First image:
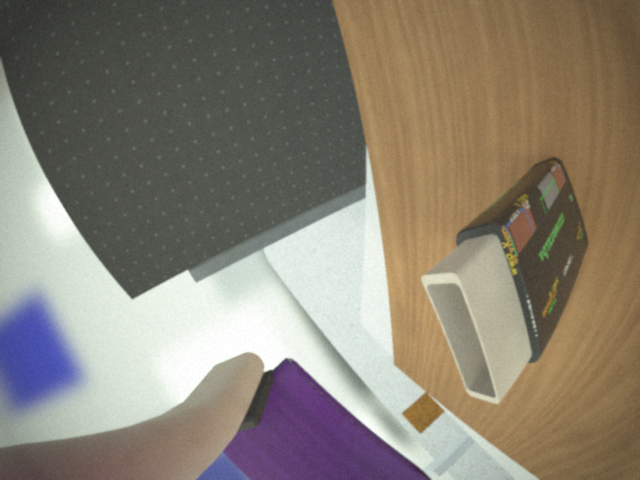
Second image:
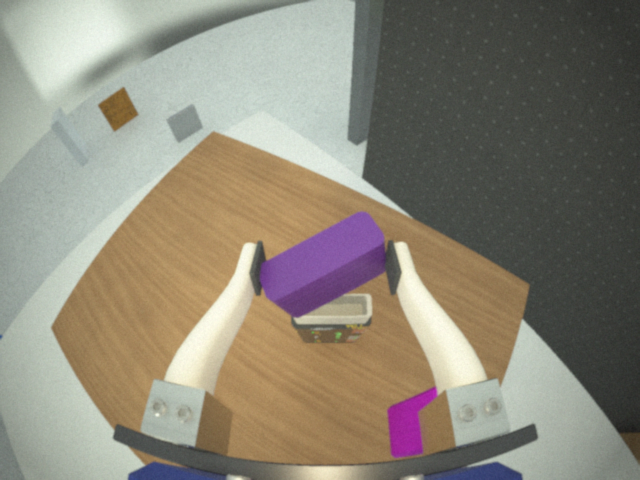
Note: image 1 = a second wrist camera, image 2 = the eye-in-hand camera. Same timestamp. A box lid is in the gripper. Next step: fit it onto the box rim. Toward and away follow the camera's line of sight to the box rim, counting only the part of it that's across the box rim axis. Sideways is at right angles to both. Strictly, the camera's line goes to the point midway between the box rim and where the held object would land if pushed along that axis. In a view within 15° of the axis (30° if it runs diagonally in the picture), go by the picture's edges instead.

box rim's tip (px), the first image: (465, 346)
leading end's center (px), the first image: (362, 425)
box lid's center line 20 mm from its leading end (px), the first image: (305, 475)
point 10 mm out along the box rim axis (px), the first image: (443, 369)
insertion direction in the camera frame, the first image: [0.83, -0.44, 0.36]
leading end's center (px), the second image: (333, 280)
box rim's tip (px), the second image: (332, 305)
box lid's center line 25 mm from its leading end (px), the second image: (320, 257)
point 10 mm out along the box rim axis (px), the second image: (332, 301)
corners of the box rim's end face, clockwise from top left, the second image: (292, 294), (370, 293), (372, 316), (291, 317)
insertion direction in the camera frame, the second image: [0.02, 0.47, 0.88]
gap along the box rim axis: 35 mm
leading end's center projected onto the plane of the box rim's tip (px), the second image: (332, 299)
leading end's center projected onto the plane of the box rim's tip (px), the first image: (456, 344)
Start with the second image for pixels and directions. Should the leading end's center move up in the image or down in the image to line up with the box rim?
down
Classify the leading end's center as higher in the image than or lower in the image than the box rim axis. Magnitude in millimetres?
higher, 4 mm
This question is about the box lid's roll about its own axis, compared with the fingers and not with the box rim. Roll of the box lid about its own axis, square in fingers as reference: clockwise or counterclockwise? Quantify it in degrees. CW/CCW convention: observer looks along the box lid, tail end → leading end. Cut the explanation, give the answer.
counterclockwise, 24°
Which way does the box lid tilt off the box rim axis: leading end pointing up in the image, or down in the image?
down
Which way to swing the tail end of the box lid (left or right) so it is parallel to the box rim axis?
right
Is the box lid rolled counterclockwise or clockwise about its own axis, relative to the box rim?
counterclockwise
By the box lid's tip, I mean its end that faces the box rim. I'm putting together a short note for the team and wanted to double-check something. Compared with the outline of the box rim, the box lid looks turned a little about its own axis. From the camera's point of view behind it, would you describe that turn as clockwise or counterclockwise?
Counterclockwise
